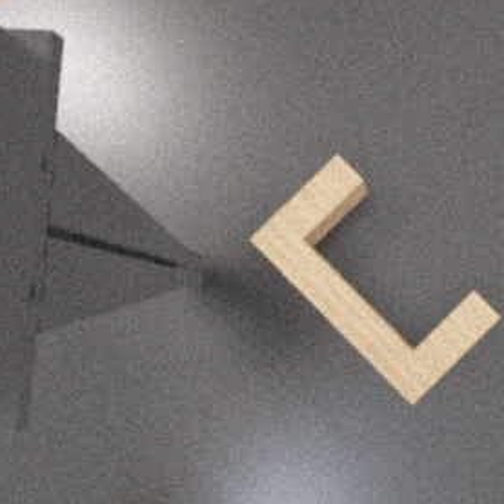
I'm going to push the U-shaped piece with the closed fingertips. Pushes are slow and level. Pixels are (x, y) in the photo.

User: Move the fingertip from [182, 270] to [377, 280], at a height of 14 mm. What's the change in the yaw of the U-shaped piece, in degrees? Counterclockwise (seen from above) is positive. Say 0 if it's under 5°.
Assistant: -31
